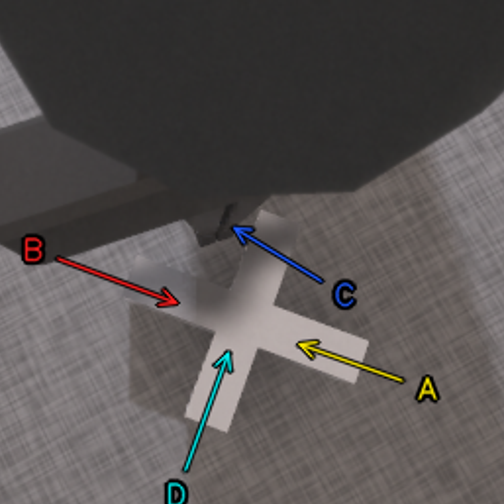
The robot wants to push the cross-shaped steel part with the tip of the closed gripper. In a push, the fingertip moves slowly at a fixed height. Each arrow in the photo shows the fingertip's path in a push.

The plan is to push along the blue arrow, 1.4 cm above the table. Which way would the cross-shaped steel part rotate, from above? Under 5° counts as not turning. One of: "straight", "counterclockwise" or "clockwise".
counterclockwise

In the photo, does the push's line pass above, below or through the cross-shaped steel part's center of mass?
Above it

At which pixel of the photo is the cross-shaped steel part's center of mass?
(241, 320)

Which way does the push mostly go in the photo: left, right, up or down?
left

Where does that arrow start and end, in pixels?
From (321, 281) to (234, 228)
